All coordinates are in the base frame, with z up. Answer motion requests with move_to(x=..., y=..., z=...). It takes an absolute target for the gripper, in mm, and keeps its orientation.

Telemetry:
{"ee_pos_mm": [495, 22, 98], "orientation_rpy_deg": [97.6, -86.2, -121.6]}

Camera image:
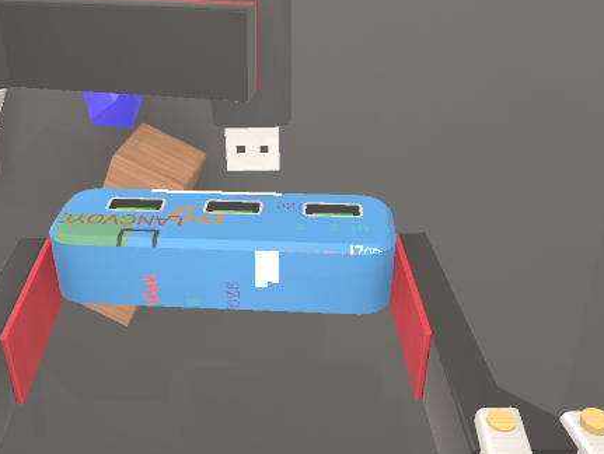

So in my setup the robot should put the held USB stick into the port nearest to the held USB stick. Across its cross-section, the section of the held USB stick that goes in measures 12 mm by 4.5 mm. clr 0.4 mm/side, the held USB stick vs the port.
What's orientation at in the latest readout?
[97.6, -86.2, -121.6]
